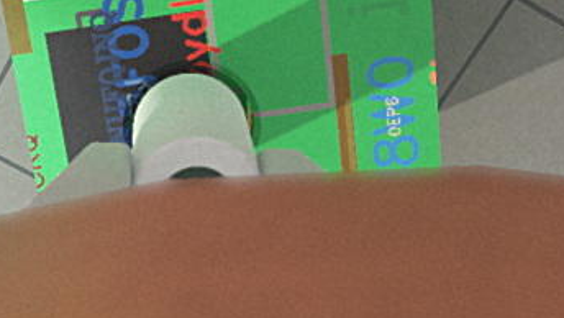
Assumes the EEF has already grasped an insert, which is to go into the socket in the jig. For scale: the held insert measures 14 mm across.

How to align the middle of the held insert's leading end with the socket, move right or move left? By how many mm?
Right, 0.3 mm
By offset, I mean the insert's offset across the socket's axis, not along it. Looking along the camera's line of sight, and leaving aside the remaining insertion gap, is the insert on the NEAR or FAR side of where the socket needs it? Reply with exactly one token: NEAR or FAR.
NEAR
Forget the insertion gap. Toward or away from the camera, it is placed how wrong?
Too much toward the camera
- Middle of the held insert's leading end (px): (189, 128)
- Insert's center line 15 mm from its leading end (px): (193, 168)
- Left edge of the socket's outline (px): (130, 134)
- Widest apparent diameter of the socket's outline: 124 px
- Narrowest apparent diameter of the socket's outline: 118 px
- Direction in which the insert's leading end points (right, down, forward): [0.03, -0.35, 0.94]
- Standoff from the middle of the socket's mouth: 2.9 mm
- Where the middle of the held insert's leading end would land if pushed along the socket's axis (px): (189, 121)
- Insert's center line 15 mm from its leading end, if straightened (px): (194, 168)
